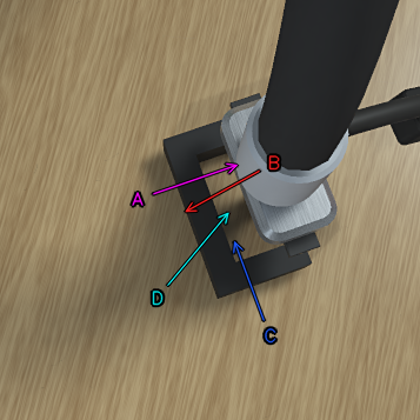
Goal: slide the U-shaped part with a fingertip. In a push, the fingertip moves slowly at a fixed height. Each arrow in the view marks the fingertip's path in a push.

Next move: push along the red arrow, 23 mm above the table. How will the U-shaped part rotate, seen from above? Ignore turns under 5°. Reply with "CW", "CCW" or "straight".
CCW

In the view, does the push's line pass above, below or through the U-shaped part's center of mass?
Above it

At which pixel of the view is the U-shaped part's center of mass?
(222, 208)

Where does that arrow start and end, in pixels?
From (259, 170) to (186, 211)
